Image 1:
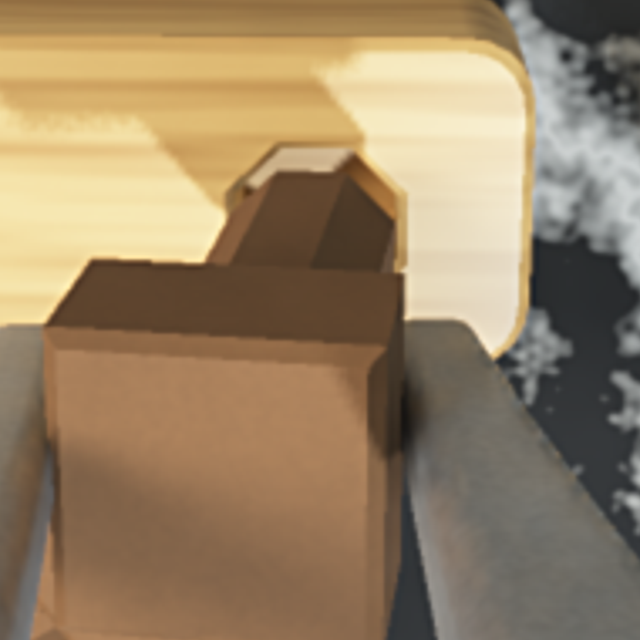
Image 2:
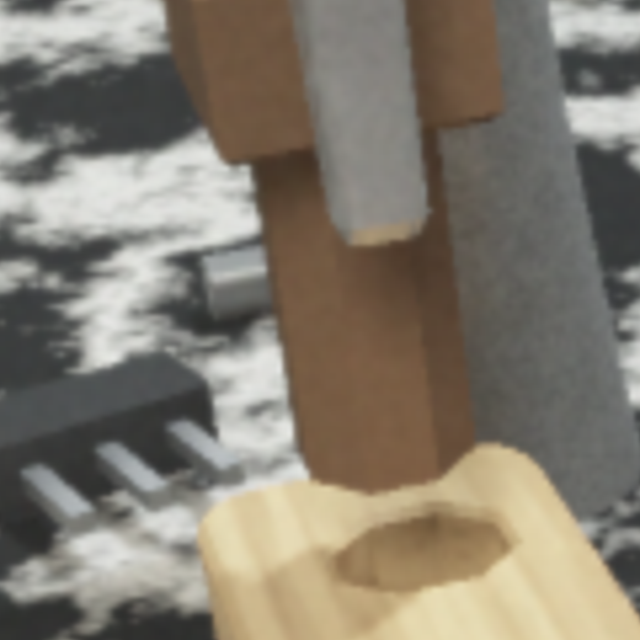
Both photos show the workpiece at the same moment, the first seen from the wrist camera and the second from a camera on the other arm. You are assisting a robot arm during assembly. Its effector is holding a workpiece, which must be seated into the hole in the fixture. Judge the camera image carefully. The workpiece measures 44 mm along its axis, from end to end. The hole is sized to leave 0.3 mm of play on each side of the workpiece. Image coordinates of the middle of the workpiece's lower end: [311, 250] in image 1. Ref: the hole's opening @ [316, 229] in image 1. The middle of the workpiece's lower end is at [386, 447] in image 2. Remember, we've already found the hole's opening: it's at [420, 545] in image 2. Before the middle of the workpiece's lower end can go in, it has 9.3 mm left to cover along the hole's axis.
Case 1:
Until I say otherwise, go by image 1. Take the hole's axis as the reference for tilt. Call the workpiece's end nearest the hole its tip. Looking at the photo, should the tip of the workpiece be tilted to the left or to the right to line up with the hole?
To the left.
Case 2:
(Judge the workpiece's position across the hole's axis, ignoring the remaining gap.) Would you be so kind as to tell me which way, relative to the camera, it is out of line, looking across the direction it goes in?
Toward the camera
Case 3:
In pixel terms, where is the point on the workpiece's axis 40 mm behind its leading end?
[223, 472]
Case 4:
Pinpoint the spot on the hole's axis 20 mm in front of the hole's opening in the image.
[310, 317]
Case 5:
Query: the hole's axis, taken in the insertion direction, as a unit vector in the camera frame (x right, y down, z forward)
[0.06, -0.31, 0.95]
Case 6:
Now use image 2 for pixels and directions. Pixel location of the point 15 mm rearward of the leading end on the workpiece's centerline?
[361, 279]
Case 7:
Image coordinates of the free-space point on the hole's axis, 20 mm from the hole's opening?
[384, 318]
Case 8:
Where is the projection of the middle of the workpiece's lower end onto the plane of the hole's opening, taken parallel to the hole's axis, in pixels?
[402, 550]
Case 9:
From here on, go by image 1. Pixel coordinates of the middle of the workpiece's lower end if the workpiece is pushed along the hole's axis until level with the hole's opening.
[314, 212]
